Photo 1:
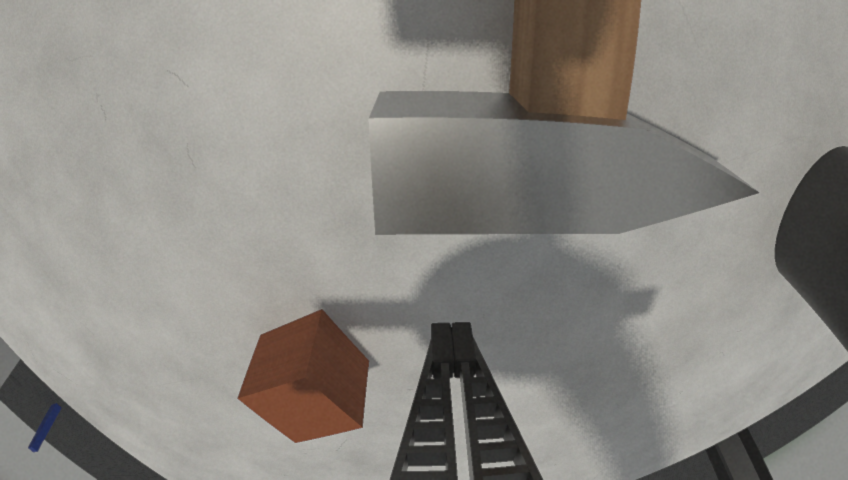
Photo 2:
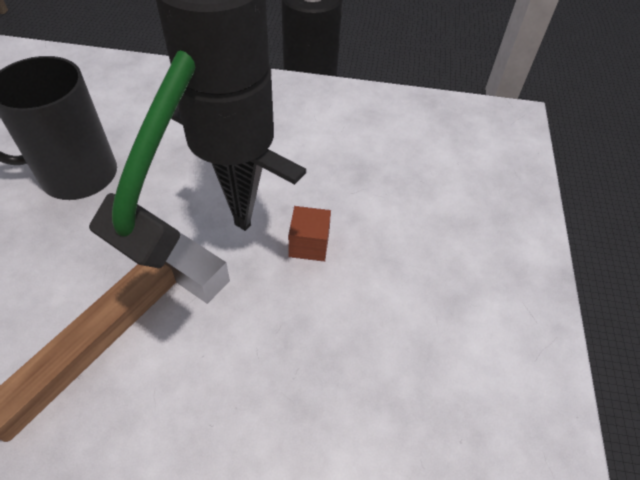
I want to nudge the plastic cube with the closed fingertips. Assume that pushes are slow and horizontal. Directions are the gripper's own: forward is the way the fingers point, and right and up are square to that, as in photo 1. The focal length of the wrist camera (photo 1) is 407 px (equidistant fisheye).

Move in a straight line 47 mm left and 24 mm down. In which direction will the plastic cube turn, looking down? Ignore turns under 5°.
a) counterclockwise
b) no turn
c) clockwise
b

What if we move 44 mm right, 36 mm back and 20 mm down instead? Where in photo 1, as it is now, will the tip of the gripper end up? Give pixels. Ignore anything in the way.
(584, 437)

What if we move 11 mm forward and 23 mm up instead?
(450, 260)

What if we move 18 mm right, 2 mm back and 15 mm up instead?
(508, 301)
